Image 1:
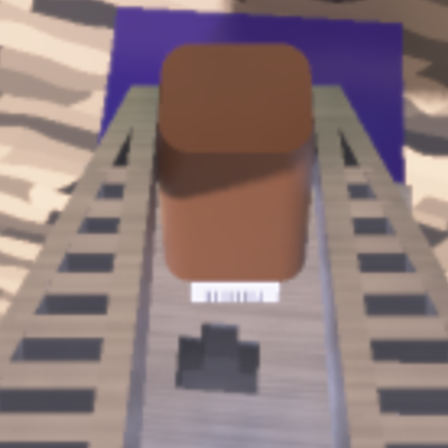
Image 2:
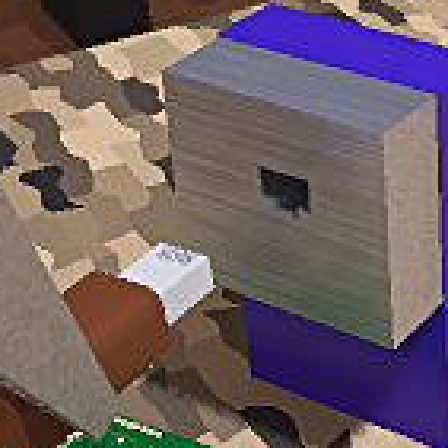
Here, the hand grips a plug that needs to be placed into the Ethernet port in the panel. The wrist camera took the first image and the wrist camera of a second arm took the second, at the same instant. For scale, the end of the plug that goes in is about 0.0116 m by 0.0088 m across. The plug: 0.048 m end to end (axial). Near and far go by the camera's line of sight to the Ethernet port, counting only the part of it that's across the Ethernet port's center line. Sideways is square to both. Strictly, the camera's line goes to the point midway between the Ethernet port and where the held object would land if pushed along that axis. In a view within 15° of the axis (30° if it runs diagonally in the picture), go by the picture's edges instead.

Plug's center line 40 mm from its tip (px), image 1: x=235, y=130
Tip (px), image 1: x=234, y=277
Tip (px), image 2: x=188, y=264
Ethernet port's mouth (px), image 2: x=284, y=189
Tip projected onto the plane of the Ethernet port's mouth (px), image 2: x=276, y=199
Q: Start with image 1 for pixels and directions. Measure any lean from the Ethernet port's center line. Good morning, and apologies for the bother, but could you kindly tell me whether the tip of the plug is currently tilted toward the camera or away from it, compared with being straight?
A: Toward
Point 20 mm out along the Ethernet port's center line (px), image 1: x=216, y=315
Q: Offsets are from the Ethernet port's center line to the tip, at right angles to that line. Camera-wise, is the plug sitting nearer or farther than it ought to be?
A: farther
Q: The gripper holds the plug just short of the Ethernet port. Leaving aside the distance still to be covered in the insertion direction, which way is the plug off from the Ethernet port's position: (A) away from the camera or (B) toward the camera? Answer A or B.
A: A
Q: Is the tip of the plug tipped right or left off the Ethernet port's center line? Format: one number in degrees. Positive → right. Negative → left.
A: -0.5
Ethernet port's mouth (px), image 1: x=217, y=364
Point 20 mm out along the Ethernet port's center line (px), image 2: x=218, y=238
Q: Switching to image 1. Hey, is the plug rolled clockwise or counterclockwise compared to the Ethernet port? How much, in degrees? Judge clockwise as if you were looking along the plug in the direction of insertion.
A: Counterclockwise, 4.0°
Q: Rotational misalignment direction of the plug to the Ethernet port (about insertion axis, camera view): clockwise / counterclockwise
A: counterclockwise
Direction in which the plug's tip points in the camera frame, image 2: [0.51, -0.42, 0.75]
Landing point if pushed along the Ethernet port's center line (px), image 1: x=235, y=344
